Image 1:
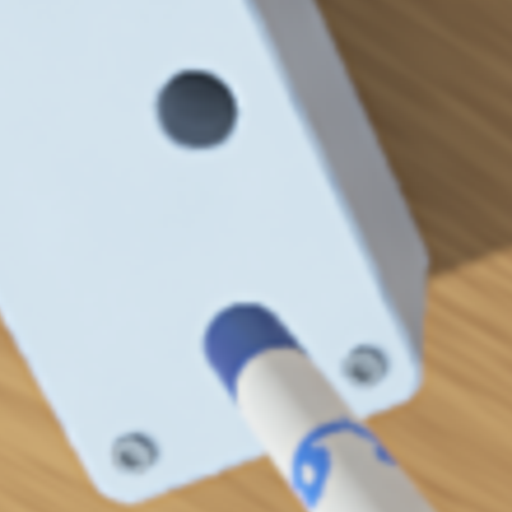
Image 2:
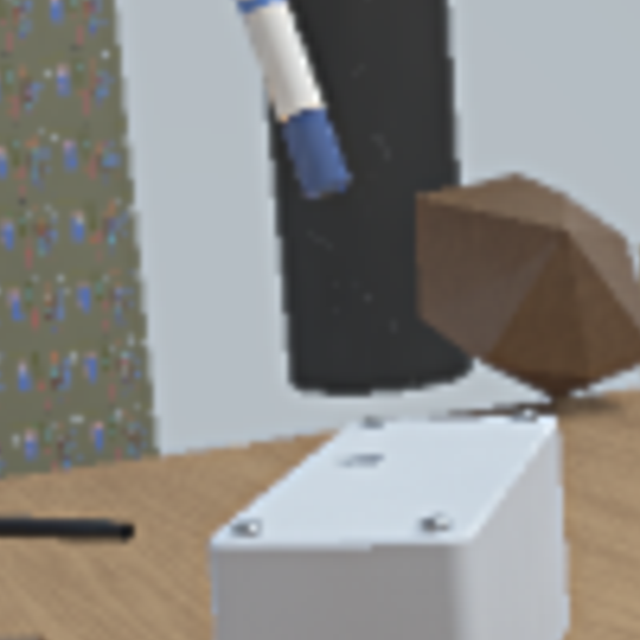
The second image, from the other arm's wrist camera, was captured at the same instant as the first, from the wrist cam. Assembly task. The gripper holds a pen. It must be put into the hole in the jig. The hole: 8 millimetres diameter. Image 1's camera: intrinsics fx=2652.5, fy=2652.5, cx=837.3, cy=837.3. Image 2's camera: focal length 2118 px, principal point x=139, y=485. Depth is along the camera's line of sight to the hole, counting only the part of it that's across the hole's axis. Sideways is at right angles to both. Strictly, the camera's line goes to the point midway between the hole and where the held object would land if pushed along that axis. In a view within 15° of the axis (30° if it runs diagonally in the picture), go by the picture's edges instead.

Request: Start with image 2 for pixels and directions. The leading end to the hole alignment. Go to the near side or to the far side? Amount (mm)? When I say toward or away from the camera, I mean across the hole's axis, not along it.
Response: Near side, 10 mm
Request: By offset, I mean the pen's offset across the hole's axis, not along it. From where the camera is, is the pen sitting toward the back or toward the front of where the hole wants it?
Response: back
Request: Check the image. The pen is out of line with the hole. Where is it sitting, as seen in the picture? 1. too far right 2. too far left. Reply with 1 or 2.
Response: 2
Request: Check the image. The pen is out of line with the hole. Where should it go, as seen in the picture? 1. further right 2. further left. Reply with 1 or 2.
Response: 1
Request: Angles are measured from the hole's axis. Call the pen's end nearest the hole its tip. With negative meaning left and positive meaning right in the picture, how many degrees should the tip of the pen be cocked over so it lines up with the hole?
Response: -15°
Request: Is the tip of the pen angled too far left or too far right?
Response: Too far right
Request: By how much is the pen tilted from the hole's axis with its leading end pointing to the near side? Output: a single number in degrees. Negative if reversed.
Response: 9
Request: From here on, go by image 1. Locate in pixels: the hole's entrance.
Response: x=197, y=110
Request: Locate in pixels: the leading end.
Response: x=242, y=339
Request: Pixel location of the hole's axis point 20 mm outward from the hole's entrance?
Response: x=178, y=172
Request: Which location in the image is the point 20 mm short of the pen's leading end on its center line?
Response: x=301, y=417
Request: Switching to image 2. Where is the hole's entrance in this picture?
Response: x=357, y=460
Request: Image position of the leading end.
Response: x=328, y=192
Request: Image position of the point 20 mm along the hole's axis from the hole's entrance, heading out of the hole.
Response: x=347, y=337
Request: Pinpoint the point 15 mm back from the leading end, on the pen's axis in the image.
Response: x=297, y=105
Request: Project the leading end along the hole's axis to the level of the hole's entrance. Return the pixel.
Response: x=348, y=449
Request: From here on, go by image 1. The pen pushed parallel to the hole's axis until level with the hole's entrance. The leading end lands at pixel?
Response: x=274, y=188
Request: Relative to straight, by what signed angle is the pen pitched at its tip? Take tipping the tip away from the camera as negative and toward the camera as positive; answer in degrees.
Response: -7°
